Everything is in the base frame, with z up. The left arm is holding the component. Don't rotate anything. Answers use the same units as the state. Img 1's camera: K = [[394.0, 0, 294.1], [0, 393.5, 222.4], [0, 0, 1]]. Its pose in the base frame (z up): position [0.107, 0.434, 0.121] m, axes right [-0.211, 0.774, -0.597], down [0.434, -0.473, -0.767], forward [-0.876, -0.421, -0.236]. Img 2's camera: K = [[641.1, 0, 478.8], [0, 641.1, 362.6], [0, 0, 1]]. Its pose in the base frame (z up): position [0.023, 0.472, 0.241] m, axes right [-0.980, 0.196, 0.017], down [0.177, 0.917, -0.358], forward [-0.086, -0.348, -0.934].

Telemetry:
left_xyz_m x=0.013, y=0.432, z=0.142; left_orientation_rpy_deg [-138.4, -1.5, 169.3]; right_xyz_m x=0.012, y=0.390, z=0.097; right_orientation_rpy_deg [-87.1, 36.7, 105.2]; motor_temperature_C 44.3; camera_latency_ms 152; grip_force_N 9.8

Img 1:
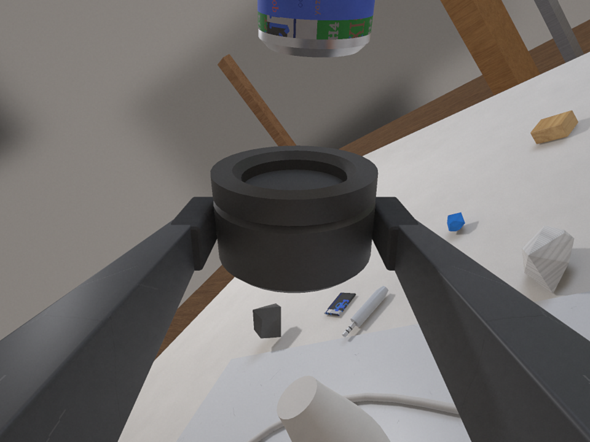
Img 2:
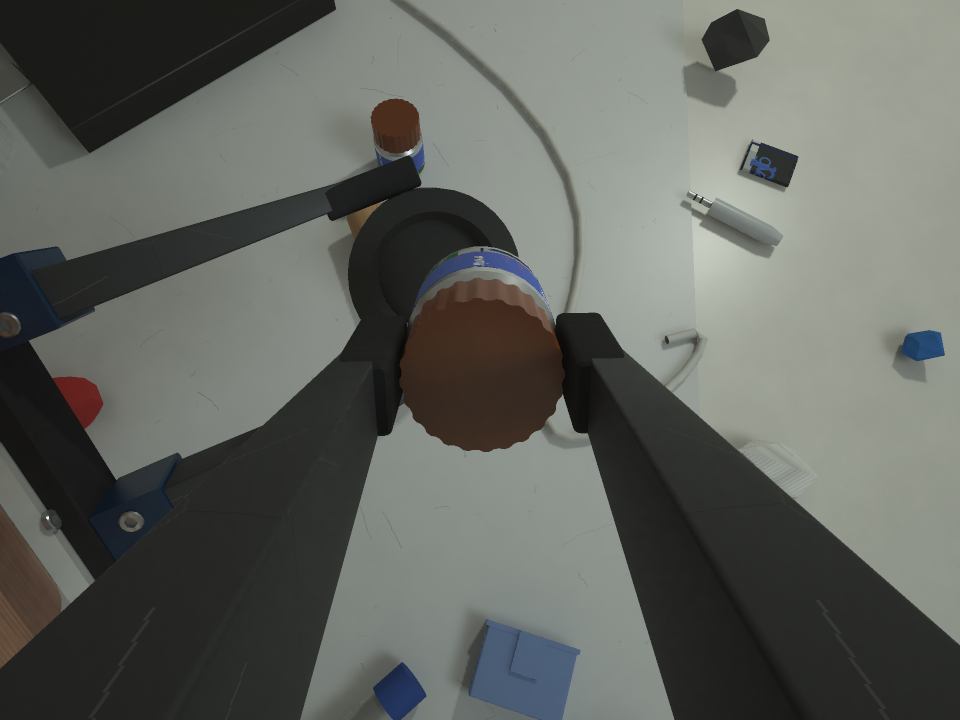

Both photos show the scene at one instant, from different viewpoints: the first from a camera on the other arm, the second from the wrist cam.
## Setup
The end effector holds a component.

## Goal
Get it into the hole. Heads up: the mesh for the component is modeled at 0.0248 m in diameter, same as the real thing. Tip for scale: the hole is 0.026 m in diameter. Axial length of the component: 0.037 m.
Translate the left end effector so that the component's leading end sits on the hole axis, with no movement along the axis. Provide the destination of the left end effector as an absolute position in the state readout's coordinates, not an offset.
x=0.020, y=0.429, z=0.144

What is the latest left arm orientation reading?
[-138.4, -1.5, 169.3]
